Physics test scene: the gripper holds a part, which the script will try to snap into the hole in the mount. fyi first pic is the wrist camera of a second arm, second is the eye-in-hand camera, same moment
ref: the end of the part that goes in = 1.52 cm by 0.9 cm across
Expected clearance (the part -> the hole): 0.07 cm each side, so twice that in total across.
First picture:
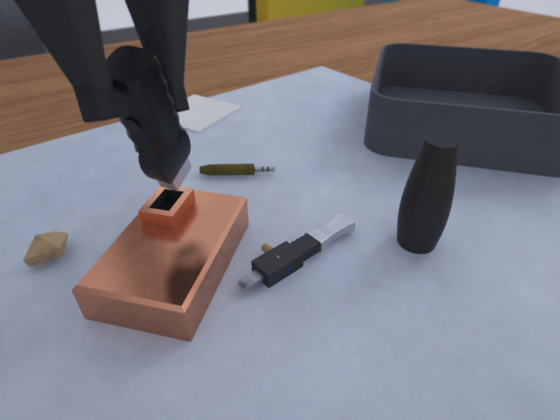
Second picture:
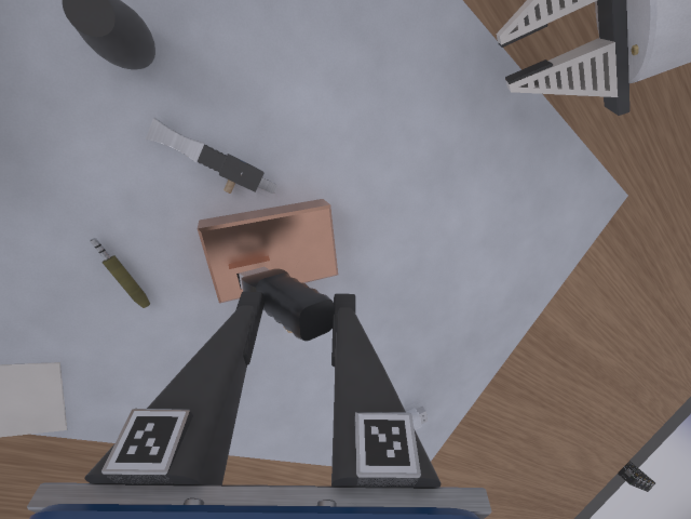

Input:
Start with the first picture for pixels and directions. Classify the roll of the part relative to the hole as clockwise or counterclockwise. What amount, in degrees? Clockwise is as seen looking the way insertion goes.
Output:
6 degrees clockwise
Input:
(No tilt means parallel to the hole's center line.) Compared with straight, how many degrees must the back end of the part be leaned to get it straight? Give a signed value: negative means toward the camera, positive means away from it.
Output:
+19°
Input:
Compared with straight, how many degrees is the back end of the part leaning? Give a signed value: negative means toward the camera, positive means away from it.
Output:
-19°
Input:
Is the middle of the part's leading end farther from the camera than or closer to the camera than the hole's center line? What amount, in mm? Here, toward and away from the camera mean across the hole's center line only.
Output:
4 mm closer
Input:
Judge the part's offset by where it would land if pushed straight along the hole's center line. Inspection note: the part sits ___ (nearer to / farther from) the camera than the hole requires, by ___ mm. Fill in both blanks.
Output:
Nearer to, 4 mm
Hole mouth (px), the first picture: (166, 199)
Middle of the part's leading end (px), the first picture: (176, 177)
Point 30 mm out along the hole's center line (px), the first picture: (155, 146)
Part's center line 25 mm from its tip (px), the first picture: (160, 142)
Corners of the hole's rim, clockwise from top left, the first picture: (165, 189), (183, 191), (168, 210), (149, 207)
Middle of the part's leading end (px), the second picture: (252, 276)
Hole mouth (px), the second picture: (252, 278)
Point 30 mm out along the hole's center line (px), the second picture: (257, 302)
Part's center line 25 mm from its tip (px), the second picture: (273, 290)
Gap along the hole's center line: 14 mm
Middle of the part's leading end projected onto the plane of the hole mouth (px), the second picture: (250, 266)
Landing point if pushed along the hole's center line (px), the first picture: (181, 201)
